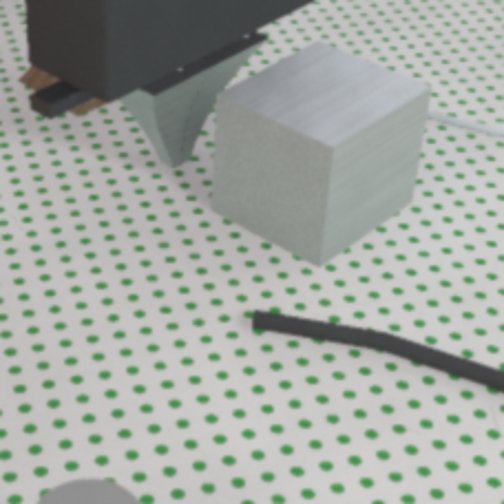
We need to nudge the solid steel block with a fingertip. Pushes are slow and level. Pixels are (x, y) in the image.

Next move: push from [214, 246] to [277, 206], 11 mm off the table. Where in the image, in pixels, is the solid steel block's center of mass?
[318, 150]

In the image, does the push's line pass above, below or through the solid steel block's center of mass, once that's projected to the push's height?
Through it

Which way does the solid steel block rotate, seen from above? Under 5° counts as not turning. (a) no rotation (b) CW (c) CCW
a
